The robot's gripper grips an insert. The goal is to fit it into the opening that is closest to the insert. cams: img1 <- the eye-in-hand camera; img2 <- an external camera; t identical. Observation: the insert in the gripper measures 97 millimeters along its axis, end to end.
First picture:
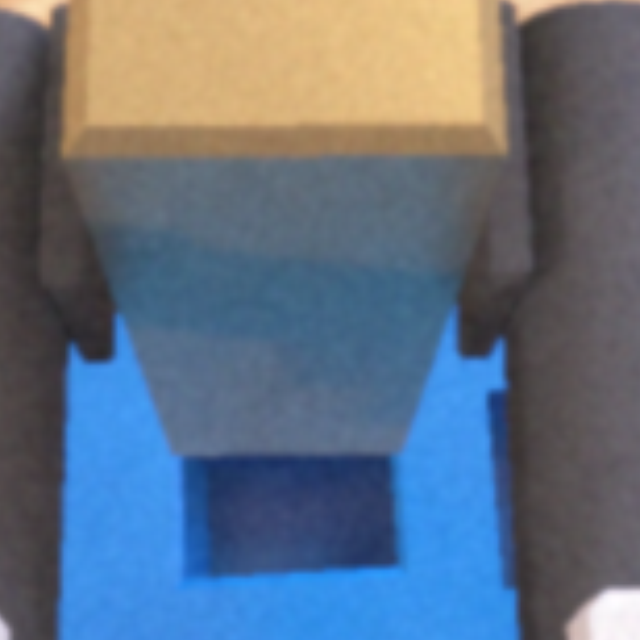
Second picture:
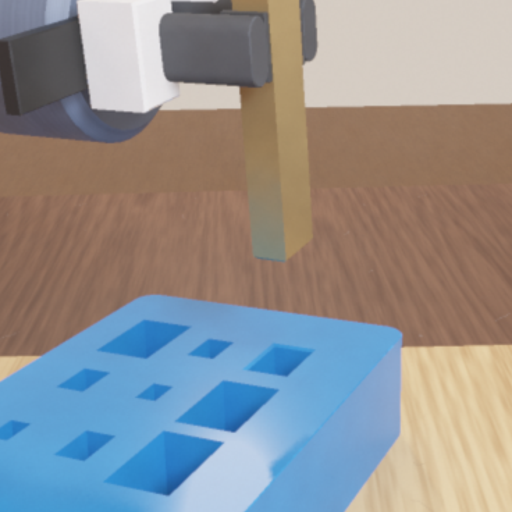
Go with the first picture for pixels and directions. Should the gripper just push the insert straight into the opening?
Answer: No. Swing the insert's rear end 6 deg to the left, pivoting on its lower end. Twist it 2 deg anticlockwise, as seen from its rear end. Shift the insert 4.2 mm to the left and 4.8 mm toward the bottom of the picture. Then push it straight in.
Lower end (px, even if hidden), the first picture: (286, 387)
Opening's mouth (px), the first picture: (286, 501)
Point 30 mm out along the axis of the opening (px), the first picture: (257, 461)
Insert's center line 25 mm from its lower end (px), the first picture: (286, 332)
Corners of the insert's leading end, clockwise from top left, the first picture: (186, 334), (385, 332), (388, 442), (185, 443)
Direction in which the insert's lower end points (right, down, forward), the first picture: [0.00, 0.39, 0.92]
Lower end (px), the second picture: (283, 250)
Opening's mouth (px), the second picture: (279, 359)
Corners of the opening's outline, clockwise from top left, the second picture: (245, 368), (274, 344), (312, 350), (285, 375)
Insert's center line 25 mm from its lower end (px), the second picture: (278, 182)
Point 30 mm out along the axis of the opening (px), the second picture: (278, 281)
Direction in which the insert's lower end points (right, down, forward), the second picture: [0.04, 0.92, 0.39]
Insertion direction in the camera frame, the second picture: [0.00, 0.95, 0.31]
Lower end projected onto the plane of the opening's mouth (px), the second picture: (286, 365)
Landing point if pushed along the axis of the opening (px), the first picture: (323, 457)
